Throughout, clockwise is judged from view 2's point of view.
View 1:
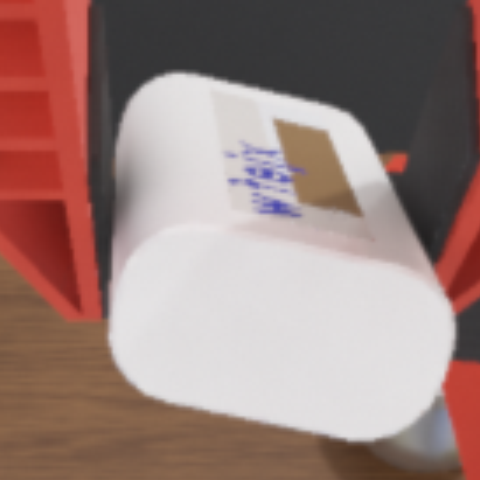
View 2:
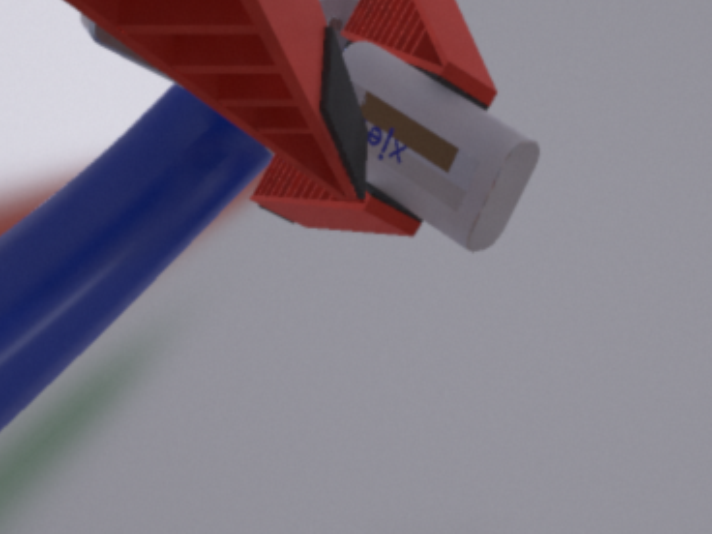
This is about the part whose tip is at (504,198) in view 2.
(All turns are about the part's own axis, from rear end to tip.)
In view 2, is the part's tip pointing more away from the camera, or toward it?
toward
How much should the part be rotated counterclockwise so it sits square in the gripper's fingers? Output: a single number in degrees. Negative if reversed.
-13
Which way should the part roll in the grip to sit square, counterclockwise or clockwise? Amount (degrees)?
clockwise, 13°
